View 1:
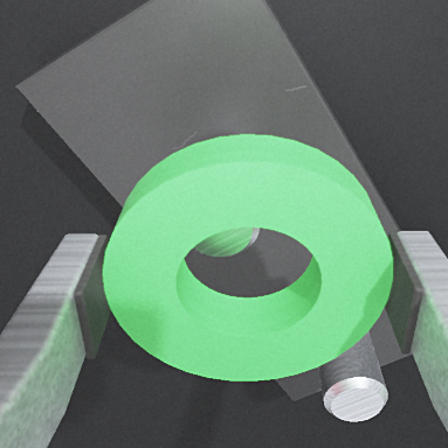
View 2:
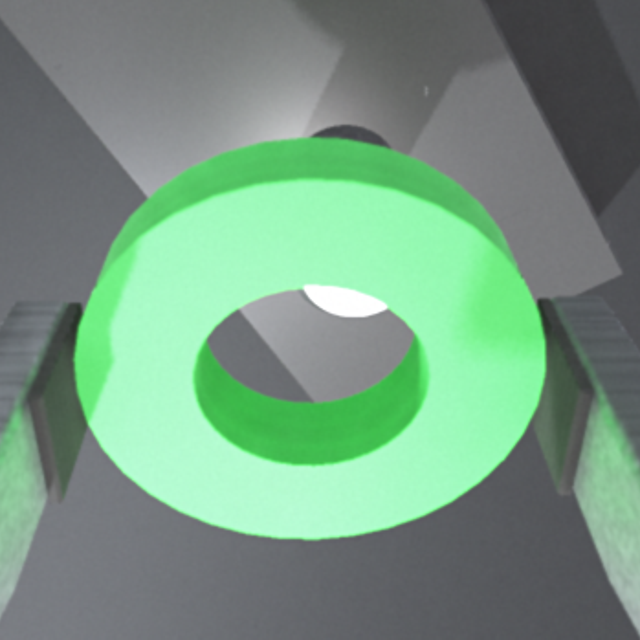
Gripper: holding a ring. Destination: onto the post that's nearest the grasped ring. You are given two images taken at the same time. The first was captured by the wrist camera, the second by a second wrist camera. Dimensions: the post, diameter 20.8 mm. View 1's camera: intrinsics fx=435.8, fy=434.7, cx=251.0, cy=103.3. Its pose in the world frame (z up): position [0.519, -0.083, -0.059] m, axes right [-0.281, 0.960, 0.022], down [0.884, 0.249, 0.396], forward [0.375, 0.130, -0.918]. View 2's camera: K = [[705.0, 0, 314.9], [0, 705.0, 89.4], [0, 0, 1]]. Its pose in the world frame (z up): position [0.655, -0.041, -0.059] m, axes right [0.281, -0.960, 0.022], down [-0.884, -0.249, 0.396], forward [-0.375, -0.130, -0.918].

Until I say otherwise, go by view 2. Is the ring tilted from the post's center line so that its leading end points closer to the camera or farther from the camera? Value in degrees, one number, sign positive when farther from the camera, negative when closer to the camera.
0.0

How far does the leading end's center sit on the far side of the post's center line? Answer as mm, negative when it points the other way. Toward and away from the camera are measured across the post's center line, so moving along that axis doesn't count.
+1.5

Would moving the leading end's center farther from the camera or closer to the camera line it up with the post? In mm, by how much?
1.5 mm closer

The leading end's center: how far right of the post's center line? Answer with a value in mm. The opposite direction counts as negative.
-7.3

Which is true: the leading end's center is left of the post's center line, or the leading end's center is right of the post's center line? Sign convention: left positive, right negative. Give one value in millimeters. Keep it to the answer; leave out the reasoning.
+7.3

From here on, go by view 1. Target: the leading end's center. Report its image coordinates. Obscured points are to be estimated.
(248, 249)

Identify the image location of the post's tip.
(219, 231)

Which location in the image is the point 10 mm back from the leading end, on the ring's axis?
(249, 282)

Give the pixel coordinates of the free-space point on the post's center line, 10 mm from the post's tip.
(217, 259)

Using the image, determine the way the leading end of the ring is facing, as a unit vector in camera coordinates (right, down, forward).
[-0.02, -0.40, 0.92]

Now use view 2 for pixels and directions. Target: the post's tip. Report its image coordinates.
(356, 272)

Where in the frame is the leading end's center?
(310, 323)

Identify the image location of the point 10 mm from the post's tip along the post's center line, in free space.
(361, 317)

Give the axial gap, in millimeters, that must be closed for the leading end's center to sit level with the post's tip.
8.9 mm

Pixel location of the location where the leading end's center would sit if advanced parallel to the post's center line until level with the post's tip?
(309, 283)

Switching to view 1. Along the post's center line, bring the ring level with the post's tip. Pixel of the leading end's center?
(247, 224)
